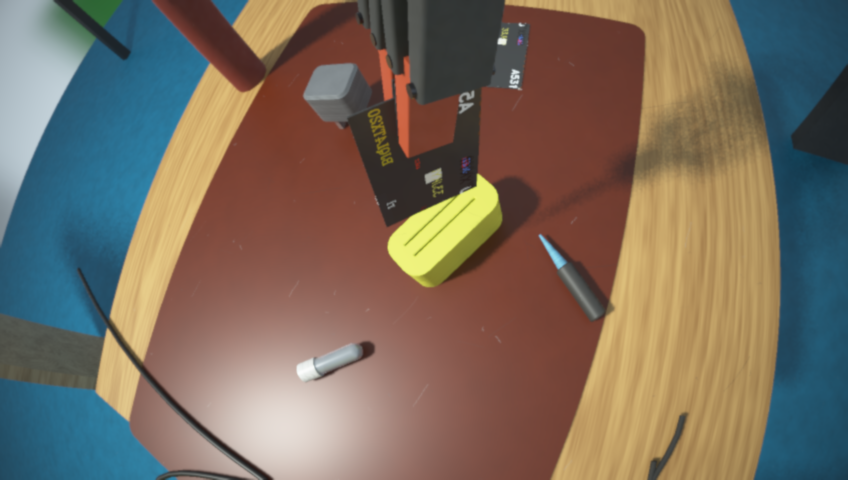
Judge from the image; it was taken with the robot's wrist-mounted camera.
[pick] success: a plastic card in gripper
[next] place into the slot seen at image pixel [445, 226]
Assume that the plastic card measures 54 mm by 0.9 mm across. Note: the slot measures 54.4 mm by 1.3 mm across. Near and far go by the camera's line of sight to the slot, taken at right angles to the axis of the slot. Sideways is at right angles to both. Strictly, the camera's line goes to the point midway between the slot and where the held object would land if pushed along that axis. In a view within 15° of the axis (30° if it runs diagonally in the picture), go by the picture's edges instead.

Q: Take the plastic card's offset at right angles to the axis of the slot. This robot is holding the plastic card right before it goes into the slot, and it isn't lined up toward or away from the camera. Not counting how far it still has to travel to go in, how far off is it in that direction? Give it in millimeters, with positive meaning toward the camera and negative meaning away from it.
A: +6 mm
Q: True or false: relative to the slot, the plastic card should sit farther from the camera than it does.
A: True
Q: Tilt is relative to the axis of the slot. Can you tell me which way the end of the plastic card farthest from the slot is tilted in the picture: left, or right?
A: Right
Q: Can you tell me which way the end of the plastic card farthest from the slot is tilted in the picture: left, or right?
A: Right
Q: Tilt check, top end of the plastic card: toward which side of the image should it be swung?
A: Left
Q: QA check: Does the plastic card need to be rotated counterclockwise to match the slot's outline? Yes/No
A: Yes
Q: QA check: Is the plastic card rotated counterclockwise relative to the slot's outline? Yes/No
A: No
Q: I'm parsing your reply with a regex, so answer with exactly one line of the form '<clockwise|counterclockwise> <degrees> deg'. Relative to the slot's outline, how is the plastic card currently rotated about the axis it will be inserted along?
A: clockwise 15 deg
